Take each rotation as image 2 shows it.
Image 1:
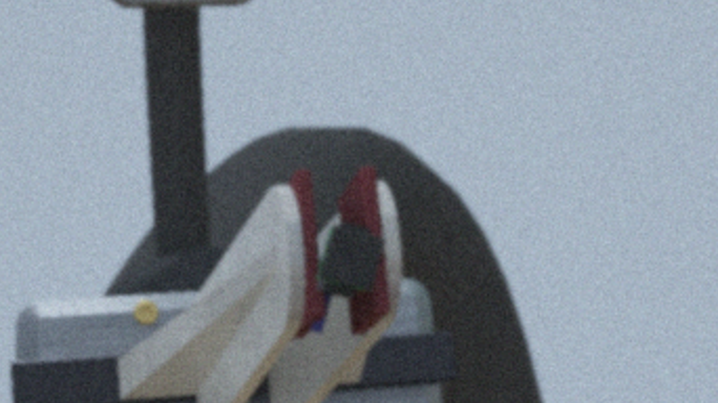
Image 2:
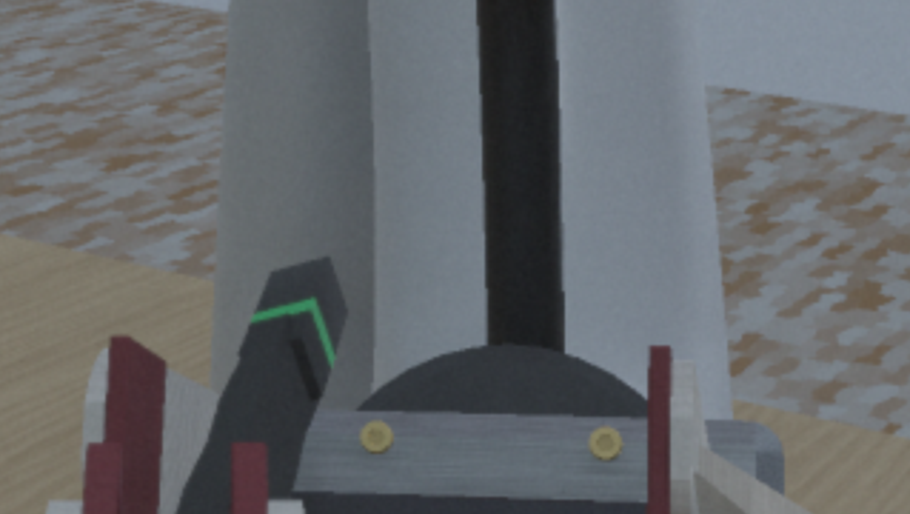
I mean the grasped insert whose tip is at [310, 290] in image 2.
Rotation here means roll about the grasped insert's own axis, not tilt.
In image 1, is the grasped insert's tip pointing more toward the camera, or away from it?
Toward
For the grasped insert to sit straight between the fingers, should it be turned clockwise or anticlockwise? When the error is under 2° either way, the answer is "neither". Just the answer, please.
Clockwise
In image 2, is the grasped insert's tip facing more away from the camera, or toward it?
Away
